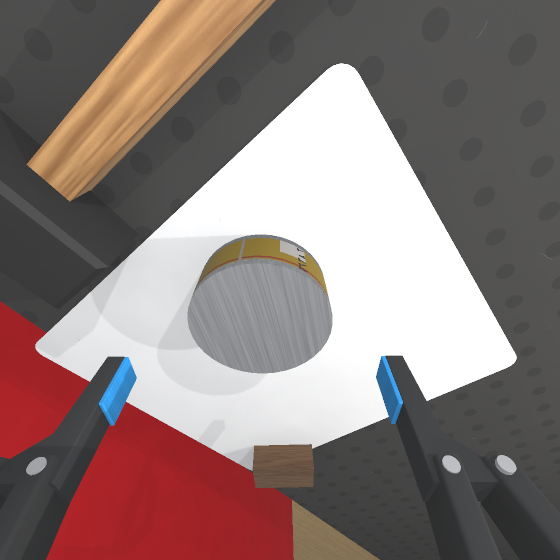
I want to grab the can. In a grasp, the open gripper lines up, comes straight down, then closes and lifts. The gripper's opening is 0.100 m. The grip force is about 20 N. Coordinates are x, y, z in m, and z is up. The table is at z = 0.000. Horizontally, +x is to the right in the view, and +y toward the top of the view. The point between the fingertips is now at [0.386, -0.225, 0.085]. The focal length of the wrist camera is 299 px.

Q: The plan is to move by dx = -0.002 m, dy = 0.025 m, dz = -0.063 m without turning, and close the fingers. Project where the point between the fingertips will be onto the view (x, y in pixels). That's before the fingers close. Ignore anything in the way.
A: [257, 241]

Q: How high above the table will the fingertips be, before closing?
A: 0.022 m

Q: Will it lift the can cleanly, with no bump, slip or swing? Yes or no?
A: No

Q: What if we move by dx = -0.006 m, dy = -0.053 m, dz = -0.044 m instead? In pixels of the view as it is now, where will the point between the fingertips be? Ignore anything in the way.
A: [254, 368]

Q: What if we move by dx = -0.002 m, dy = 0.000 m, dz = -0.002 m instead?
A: [250, 363]

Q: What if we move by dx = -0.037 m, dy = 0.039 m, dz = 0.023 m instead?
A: [106, 335]

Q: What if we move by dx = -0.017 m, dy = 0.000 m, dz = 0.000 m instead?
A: [212, 366]

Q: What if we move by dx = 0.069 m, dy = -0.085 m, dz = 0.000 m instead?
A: [385, 468]

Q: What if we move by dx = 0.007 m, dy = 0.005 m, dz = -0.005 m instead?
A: [272, 349]

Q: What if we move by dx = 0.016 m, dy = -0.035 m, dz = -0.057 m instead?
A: [289, 333]

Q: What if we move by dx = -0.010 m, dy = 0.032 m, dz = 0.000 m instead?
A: [222, 305]
